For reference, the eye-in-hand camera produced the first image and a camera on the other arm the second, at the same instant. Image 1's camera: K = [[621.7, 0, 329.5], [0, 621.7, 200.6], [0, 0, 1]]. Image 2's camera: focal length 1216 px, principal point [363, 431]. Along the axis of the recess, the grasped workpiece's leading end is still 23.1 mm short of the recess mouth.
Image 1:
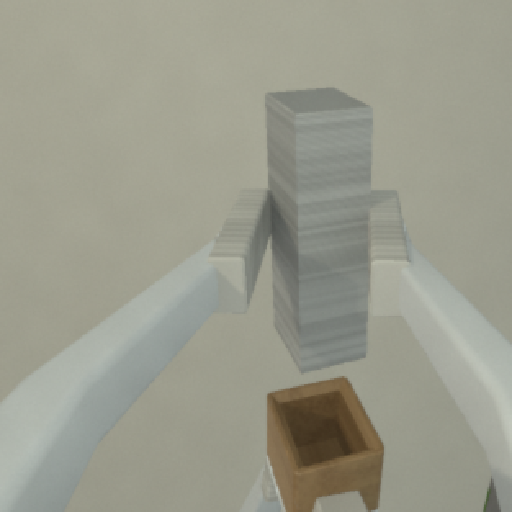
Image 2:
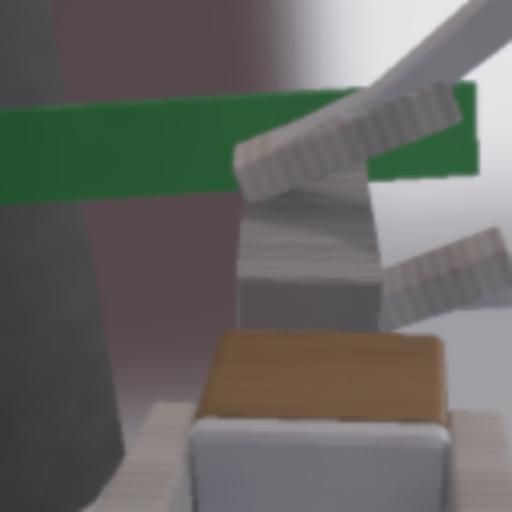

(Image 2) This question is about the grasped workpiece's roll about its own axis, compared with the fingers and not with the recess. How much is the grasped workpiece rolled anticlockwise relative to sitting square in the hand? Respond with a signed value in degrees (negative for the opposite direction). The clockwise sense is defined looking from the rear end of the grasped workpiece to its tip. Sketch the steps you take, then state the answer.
Across its tip, its midline runs from [239, 333] to [378, 335]
Square in the fingers, that would run from [245, 358] to [374, 309]
So it's rolled about 24° anticlockwise
=> +24

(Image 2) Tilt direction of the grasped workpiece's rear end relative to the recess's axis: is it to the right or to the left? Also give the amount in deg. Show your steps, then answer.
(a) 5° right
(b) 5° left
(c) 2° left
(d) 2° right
Tip at [309, 334]
50 mm back along its center line: [305, 212]
If it were straight, that would be at [328, 215]
The difference has a component of 23.9 px to the left
At about 5.38 px/mm, that's 23.9 / 5.38 = 4.4 mm
Its rear end leans asin(4.4 / 50) = 5° that way, so its tip points to the right
=> b
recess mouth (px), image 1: [323, 420]
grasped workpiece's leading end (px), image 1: [318, 342]
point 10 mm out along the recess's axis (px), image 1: [324, 392]
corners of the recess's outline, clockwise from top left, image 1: [279, 398], [339, 384], [370, 443], [303, 461]
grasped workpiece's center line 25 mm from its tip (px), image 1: [317, 257]
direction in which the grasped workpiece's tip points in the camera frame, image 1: [0.00, 0.93, 0.38]
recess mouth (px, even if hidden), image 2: [331, 414]
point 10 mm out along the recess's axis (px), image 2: [335, 378]
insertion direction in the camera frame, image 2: [-0.03, 0.51, -0.86]
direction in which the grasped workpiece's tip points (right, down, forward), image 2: [0.05, 0.52, -0.85]
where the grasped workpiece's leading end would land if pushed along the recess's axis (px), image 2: [296, 410]
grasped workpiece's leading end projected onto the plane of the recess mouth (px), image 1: [315, 408]

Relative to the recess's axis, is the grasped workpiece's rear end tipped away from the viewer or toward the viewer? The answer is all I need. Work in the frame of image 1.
away

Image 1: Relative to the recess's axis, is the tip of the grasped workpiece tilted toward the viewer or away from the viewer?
toward

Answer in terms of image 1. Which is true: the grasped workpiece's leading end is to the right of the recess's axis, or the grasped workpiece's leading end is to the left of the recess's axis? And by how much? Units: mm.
left, 2.1 mm

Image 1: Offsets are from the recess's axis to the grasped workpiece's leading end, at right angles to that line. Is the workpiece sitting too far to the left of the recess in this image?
Yes

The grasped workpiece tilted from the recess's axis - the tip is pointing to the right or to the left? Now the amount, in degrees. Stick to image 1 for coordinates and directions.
right, 2°
